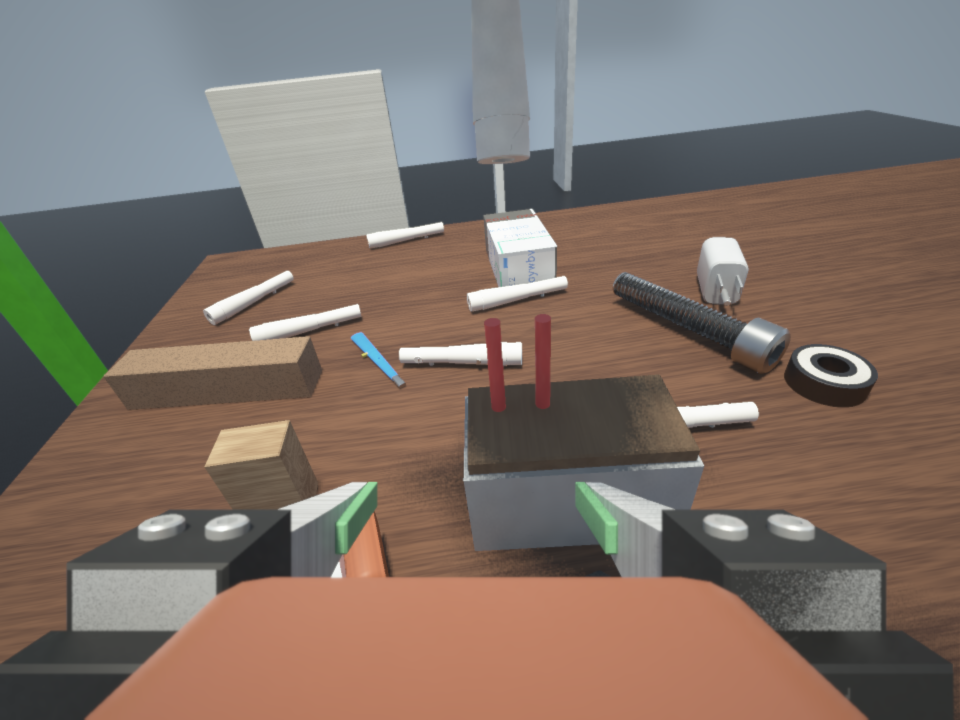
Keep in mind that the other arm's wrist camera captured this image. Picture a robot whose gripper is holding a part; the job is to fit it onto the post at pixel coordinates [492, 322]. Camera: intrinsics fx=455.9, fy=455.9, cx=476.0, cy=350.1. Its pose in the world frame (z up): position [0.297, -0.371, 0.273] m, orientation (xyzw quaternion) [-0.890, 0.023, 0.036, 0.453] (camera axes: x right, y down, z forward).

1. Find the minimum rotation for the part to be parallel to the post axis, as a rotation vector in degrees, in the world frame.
[21, -1, 0]
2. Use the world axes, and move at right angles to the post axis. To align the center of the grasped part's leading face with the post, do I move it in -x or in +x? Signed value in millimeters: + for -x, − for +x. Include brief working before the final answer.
Move right ≈ -7.1 mm, along [1.00, -0.02, 0.00]
Move away from the camera ≈ 8.4 mm, along [0.02, 1.00, 0.00]
x: -7.1 × 1.0 + 8.4 × 0.02 = -6.9 mm
So: 6.9
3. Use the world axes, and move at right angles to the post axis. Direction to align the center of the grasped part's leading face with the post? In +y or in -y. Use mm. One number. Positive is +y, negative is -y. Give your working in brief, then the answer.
Move right ≈ -7.1 mm, along [1.00, -0.02, 0.00]
Move away from the camera ≈ 8.4 mm, along [0.02, 1.00, 0.00]
y: -7.1 × -0.02 + 8.4 × 1.0 = 8.5 mm
So: 8.5
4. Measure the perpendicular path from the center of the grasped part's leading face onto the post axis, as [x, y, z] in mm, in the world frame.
[-6.9, 8.5, 0.0]
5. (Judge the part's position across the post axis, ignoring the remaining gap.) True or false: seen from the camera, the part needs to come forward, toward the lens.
False
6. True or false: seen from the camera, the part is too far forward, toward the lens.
True
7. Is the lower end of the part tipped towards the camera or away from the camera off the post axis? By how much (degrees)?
towards, 21°
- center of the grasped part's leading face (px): (503, 160)
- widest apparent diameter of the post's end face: 16 px
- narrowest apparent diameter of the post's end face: 9 px
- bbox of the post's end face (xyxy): [484, 317, 500, 326]
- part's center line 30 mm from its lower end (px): (497, 41)
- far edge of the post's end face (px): (492, 317)
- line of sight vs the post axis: 57°
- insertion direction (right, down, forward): [0.09, 0.81, 0.59]
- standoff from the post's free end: 60.1 mm
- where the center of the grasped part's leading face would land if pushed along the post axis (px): (511, 333)
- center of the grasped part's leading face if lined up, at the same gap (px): (479, 155)
